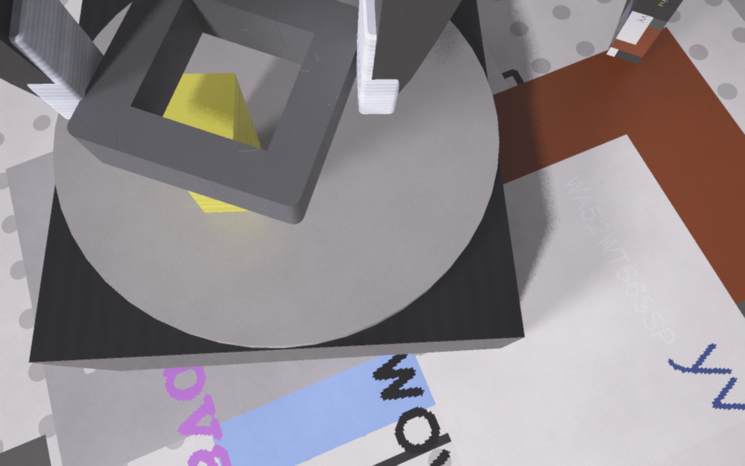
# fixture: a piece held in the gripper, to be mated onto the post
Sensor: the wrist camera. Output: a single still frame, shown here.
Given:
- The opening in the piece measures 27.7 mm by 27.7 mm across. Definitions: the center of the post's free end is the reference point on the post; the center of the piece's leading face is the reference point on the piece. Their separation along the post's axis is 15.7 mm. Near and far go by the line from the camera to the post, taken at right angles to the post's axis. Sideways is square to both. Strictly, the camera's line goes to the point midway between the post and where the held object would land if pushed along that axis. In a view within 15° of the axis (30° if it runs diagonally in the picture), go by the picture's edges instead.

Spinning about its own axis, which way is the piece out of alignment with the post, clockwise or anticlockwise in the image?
It's out clockwise.
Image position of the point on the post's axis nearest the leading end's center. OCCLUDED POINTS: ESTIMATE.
x=174, y=69
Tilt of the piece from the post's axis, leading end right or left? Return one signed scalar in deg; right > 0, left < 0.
0
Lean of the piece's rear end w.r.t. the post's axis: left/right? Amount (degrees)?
0°
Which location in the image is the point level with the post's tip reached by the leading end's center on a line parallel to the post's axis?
x=250, y=136
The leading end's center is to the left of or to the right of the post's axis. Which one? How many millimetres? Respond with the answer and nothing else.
Right, 9.8 mm
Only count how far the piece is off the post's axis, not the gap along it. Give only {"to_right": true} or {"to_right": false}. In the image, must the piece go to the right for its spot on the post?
{"to_right": false}
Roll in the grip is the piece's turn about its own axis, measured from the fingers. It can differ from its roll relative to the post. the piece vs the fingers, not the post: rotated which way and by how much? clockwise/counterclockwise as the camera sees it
clockwise, 20°
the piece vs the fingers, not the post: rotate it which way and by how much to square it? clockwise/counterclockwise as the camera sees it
counterclockwise, 20°
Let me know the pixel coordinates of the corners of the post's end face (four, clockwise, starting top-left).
x=156, y=74, x=235, y=72, x=232, y=141, x=150, y=143
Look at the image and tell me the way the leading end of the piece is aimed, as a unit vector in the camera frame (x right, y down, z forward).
[-0.08, 0.25, 0.96]
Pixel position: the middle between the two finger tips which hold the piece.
x=233, y=86
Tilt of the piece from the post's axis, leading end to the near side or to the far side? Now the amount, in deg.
Far side, 4°
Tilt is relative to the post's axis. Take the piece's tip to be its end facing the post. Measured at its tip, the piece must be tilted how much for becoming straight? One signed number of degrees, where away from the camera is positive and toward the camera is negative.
-4°
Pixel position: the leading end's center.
x=237, y=101
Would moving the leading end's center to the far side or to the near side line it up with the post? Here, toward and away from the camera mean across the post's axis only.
Far side
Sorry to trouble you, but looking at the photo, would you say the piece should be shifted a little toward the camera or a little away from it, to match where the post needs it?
away
